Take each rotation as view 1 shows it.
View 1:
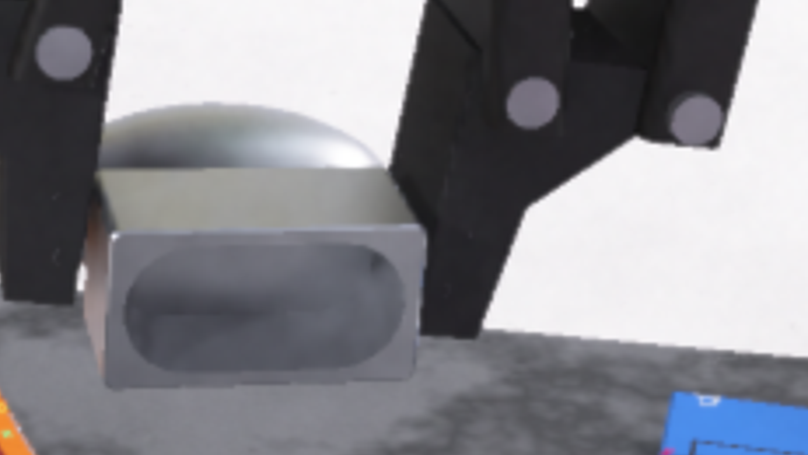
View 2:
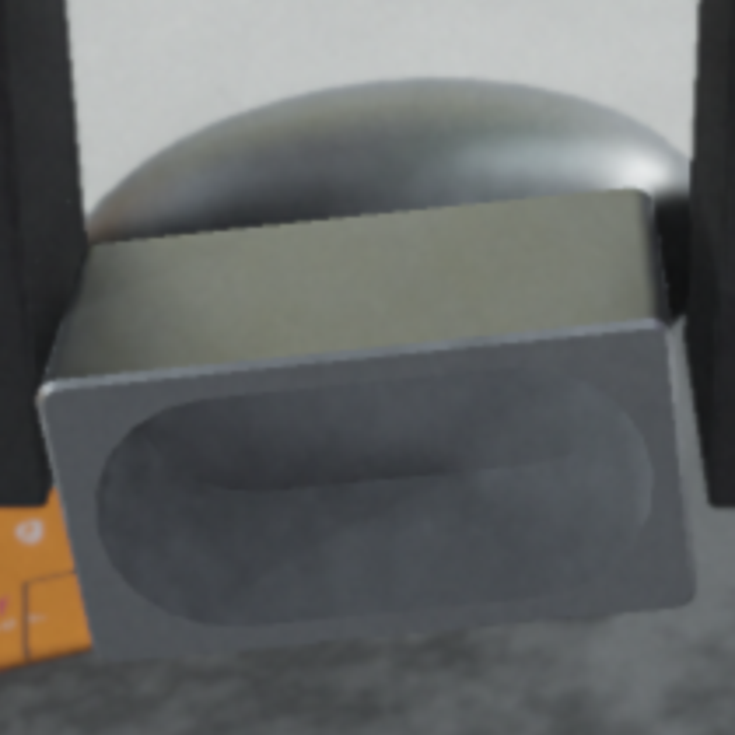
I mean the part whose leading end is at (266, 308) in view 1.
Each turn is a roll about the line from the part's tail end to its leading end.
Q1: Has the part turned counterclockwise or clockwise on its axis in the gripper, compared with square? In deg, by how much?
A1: counterclockwise, 7 degrees
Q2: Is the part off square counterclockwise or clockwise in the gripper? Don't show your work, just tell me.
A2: counterclockwise
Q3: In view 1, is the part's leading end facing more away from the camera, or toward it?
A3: toward
